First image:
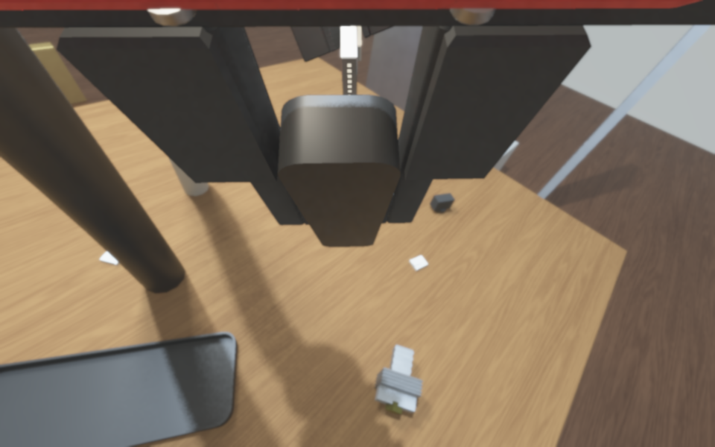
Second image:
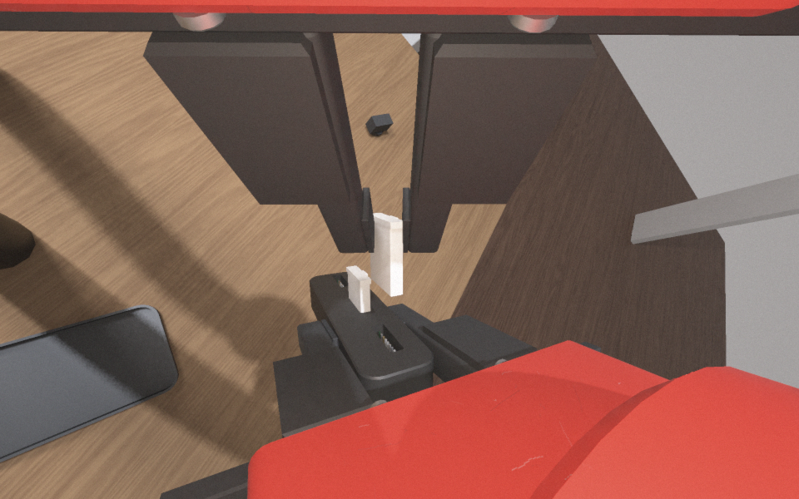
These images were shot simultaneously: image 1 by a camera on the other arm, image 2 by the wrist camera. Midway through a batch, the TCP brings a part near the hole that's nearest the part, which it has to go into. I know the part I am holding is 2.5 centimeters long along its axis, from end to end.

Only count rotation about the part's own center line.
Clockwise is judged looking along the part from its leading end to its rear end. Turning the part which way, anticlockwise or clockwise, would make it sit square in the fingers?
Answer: anticlockwise
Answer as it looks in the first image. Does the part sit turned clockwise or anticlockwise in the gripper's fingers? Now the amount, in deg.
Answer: 24.7 degrees clockwise
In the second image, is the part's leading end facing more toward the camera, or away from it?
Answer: away
